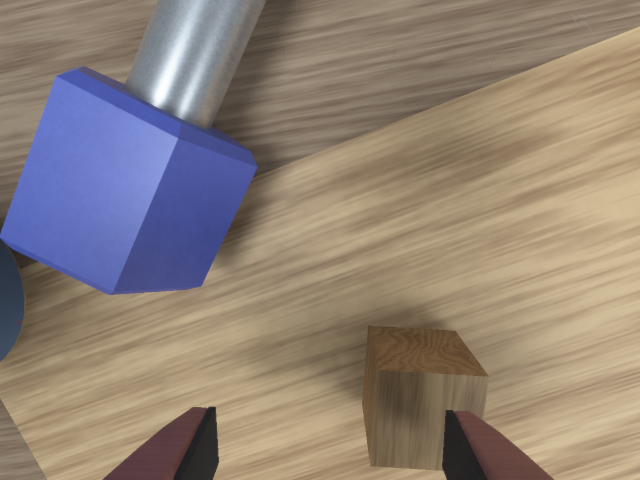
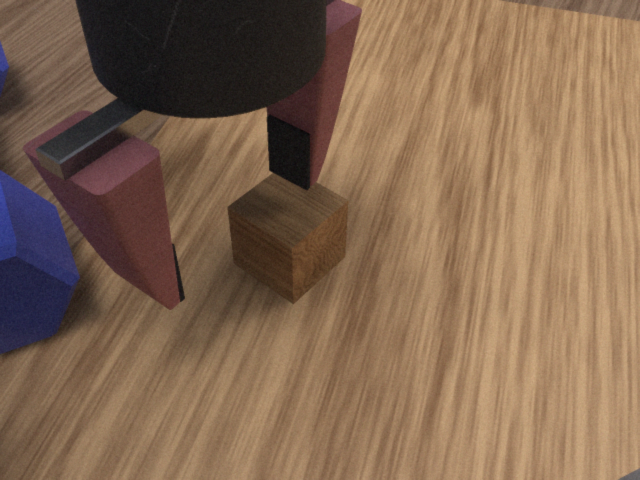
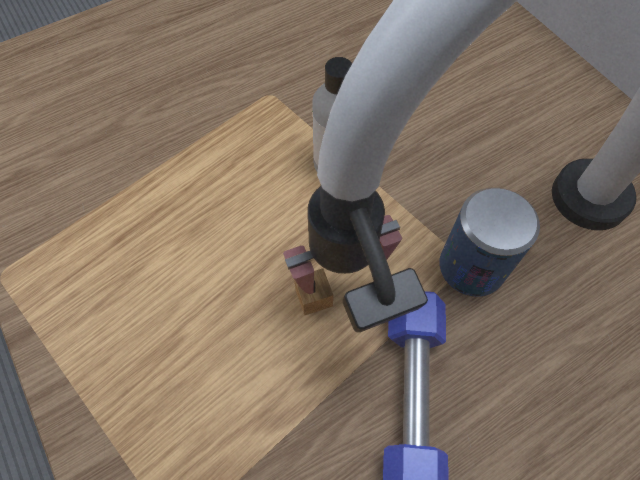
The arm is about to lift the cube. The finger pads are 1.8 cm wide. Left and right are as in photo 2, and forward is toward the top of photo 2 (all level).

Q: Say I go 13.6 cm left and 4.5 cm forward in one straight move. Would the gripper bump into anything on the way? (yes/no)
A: yes
